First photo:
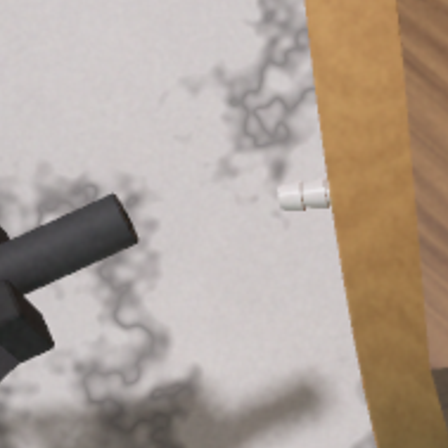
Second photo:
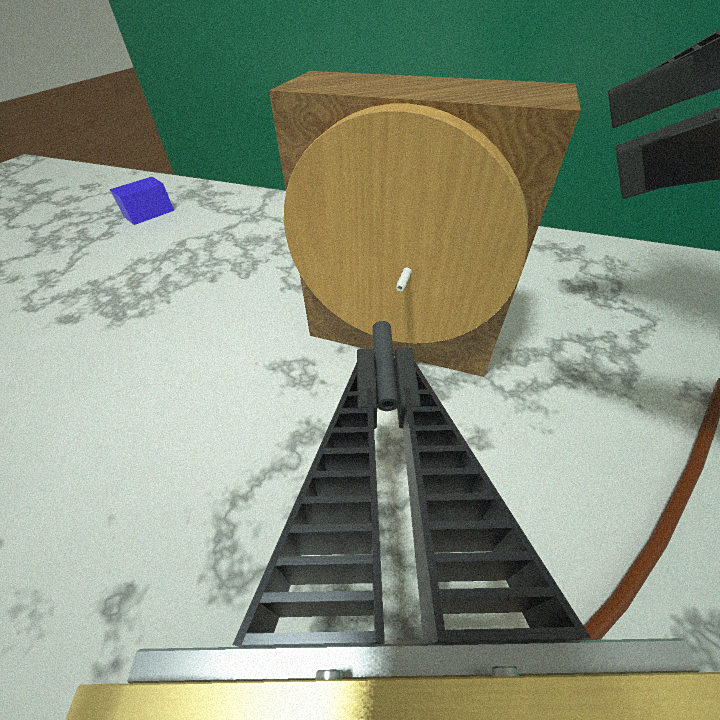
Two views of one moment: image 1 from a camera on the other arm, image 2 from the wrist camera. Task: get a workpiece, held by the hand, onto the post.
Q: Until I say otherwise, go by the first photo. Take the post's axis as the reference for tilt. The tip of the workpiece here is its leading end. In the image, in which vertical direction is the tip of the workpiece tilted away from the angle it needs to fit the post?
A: Up
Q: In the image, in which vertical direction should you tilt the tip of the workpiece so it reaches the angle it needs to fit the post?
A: Down
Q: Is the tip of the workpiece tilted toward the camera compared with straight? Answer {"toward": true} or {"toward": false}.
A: {"toward": false}
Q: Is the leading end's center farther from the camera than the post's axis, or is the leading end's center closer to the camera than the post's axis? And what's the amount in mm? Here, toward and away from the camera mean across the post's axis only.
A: Farther, 4.6 mm
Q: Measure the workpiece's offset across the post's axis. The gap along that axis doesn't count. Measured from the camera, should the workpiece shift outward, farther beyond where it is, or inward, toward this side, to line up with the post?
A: Inward
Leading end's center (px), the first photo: (127, 217)
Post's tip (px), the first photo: (280, 198)
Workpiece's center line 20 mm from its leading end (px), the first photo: (7, 272)
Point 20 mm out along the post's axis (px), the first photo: (148, 211)
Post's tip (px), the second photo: (399, 288)
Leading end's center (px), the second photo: (381, 327)
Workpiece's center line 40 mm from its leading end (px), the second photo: (387, 400)
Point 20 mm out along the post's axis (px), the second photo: (388, 314)
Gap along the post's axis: 24.6 mm
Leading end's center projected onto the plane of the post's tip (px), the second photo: (396, 294)
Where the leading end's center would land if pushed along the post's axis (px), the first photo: (284, 201)
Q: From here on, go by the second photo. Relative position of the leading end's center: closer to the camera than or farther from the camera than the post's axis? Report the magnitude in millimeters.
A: Farther, 4.6 mm
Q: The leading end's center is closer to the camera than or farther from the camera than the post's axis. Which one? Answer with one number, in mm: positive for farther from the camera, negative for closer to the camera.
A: 4.6
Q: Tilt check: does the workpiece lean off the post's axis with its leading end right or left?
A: Left
